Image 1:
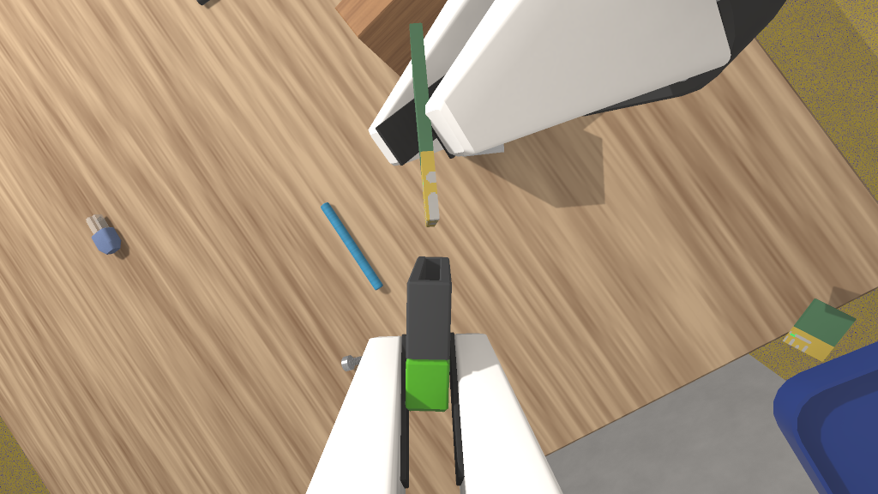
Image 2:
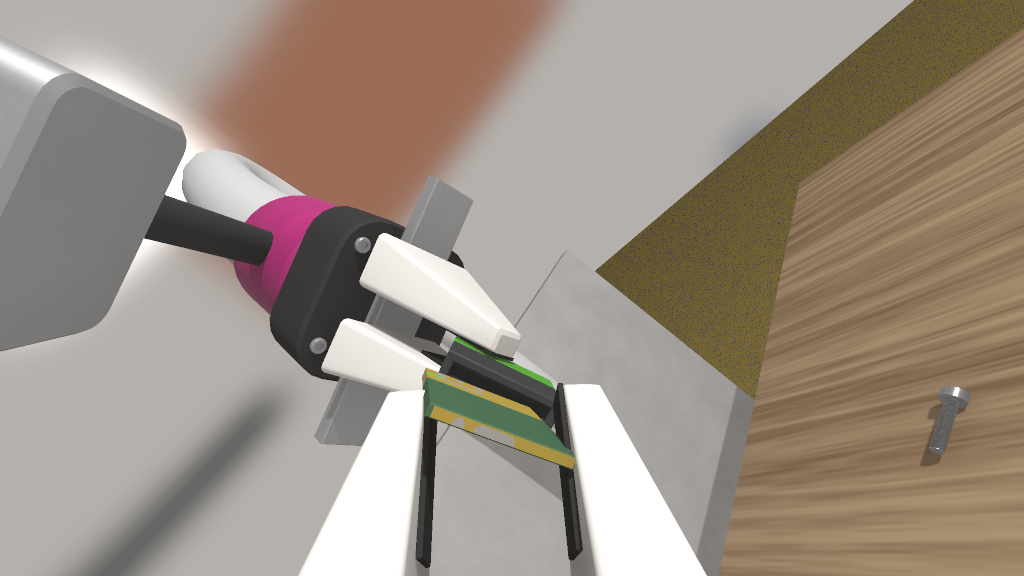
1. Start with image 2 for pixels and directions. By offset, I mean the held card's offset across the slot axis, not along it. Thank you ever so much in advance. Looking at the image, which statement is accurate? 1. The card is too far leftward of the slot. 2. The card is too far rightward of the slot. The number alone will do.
1
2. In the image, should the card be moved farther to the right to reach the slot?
Yes
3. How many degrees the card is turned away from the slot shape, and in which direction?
3.0° counterclockwise
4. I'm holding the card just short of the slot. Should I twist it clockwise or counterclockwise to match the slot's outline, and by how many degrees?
Clockwise, 3.0 degrees.
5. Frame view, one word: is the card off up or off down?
up
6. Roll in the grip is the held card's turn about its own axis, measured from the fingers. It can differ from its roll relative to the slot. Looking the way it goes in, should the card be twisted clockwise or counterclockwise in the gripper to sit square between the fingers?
It should be twisted counterclockwise in the gripper.
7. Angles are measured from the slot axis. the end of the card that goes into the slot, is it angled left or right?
left
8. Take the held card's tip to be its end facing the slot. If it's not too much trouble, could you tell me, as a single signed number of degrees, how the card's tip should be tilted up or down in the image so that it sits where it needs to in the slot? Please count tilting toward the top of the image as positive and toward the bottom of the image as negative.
+2.9°
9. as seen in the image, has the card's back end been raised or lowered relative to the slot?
it's been raised.
